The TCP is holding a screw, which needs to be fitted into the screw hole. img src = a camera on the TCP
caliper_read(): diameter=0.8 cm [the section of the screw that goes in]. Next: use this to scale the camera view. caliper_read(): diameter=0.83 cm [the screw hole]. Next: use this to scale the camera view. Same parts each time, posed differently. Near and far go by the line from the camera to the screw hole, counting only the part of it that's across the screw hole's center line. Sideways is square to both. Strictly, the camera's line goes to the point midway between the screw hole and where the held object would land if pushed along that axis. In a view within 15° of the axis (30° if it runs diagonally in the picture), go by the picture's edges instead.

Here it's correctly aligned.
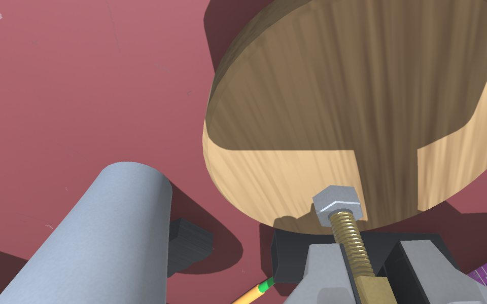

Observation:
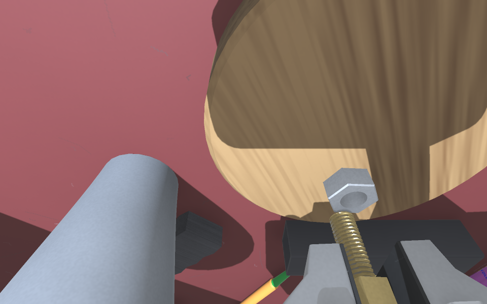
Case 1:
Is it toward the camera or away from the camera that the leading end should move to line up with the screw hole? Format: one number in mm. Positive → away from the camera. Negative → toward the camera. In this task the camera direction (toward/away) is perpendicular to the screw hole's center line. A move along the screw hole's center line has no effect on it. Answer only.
-6
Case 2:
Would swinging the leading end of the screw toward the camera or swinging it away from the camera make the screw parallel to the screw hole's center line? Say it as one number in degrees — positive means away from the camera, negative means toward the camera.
0
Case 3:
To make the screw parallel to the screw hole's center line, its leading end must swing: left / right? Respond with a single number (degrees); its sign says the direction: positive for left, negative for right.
0
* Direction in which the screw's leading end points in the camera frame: [-0.01, -0.67, 0.74]

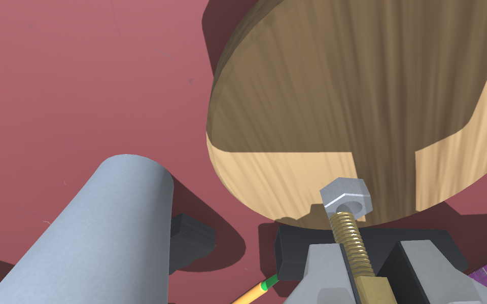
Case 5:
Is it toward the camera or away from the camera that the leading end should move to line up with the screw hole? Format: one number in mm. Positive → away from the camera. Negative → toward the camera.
-3
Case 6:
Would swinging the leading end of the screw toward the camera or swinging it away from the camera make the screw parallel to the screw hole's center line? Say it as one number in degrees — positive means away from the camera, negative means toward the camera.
0
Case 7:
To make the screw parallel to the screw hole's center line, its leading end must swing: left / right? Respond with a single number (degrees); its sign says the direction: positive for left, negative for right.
0
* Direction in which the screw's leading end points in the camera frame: [-0.01, -0.67, 0.75]

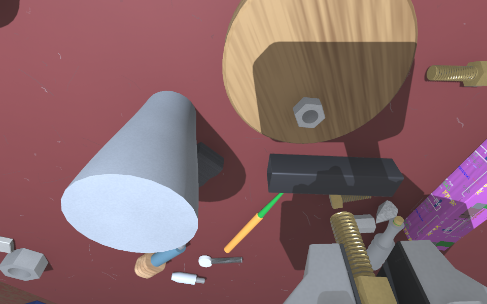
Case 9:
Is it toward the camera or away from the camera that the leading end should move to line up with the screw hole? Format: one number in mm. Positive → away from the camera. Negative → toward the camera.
+2
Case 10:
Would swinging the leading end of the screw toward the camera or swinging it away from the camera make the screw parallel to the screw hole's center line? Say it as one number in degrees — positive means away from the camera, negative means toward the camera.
0
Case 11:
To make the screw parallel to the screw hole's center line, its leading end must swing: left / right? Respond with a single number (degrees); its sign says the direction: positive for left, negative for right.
+1
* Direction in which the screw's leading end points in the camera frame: [0.00, -0.66, 0.75]
